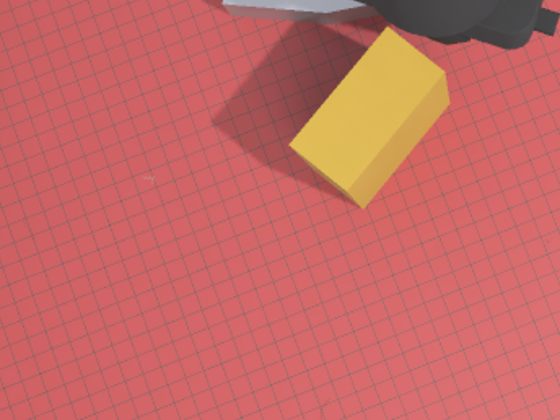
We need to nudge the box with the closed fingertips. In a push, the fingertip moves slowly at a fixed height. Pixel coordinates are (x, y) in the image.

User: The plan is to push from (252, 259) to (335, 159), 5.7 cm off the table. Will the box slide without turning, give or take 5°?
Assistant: Yes
